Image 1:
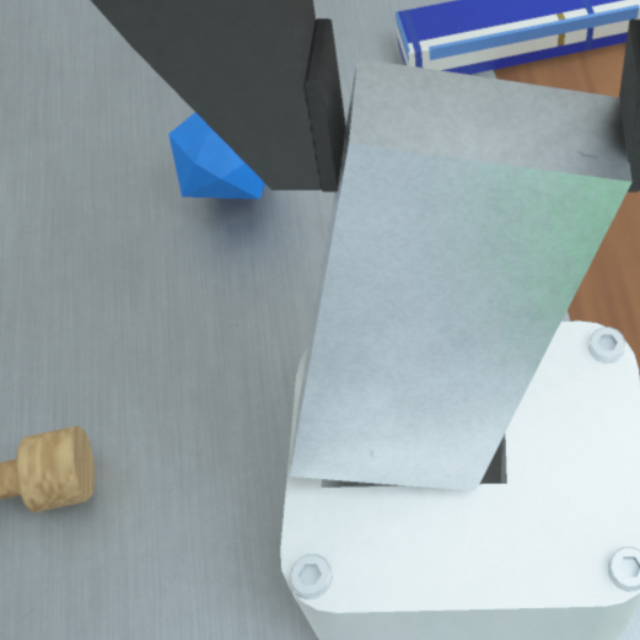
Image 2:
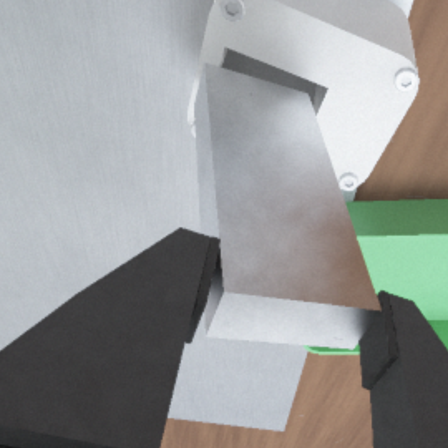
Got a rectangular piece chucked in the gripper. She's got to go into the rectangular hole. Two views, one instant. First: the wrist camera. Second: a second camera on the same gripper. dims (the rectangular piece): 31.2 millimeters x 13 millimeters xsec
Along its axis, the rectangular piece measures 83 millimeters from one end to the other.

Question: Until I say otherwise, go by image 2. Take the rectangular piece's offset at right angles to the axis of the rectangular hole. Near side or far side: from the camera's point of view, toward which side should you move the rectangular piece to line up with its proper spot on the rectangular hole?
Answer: Near side
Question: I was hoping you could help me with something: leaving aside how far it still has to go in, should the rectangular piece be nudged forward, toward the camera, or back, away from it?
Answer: forward
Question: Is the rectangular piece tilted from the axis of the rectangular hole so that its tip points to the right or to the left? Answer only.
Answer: Left
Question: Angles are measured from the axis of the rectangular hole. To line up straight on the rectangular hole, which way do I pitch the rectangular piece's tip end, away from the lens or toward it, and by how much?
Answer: Toward the lens, 4°
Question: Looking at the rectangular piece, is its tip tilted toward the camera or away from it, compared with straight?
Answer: away
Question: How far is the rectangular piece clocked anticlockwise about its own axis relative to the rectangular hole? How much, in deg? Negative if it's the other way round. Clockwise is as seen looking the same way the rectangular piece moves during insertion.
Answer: -1
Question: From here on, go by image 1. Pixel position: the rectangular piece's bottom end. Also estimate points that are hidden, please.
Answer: [386, 447]
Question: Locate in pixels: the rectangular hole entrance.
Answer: [415, 446]
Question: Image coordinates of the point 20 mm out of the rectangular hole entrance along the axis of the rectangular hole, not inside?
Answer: [409, 401]
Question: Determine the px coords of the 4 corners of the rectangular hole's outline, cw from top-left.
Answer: [326, 411], [504, 407], [507, 483], [321, 487]
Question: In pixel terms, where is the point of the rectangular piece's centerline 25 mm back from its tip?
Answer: [409, 375]
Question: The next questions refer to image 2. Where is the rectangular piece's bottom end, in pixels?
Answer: [251, 98]
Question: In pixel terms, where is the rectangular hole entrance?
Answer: [270, 88]
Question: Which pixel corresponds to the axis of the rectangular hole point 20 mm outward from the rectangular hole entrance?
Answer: [263, 125]
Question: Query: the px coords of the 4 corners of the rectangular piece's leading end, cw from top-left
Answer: [204, 62], [308, 93], [293, 130], [193, 104]
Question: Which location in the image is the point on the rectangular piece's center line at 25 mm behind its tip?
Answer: [261, 147]
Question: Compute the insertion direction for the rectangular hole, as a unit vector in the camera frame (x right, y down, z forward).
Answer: [0.05, -0.76, 0.65]
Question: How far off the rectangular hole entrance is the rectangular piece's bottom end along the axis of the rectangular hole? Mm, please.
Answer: 6 mm
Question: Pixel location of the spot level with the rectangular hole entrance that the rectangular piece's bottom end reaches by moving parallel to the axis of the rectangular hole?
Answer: [254, 89]
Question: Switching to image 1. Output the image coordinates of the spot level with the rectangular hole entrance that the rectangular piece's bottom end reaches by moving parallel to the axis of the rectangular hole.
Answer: [388, 459]
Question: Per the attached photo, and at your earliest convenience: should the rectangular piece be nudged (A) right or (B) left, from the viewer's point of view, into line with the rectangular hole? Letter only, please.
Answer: A
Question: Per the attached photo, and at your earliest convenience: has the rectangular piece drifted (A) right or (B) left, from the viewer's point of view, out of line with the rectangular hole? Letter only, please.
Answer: B
